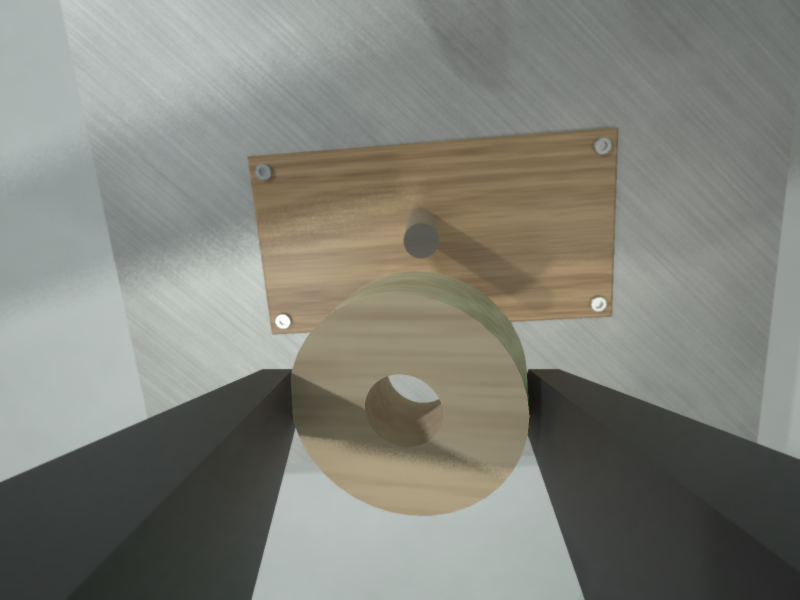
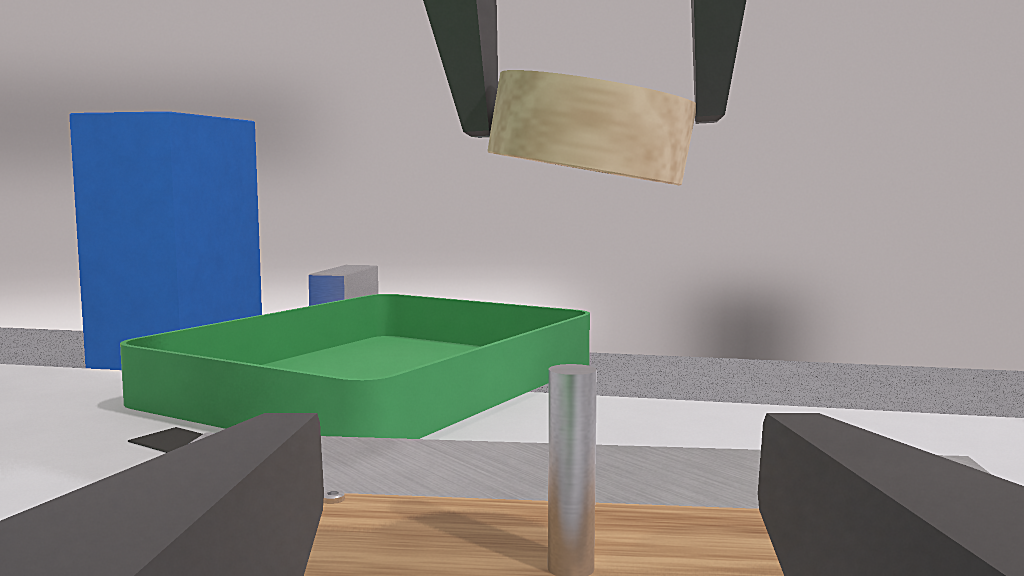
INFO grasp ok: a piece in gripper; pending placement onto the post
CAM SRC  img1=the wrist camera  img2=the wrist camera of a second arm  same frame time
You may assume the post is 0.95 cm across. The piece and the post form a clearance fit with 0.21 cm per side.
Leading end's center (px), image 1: (420, 371)
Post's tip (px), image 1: (421, 241)
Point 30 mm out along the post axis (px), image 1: (420, 262)
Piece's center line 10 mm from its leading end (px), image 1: (410, 393)
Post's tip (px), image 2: (572, 369)
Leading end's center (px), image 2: (583, 169)
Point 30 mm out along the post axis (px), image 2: (574, 216)
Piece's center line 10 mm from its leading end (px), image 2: (592, 122)
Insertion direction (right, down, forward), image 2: [0.00, 0.99, 0.13]
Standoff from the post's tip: 39 mm
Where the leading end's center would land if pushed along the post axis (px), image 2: (582, 348)
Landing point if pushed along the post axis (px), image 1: (420, 315)
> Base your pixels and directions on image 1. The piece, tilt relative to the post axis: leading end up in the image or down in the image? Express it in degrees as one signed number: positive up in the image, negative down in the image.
1.1
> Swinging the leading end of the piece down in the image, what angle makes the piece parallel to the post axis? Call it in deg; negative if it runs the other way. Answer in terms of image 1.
1.1
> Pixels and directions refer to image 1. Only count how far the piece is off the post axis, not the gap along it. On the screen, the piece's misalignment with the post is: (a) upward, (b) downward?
(b) downward
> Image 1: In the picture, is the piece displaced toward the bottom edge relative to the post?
Yes
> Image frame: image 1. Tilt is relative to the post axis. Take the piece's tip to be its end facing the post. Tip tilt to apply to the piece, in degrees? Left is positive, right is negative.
+9.6°
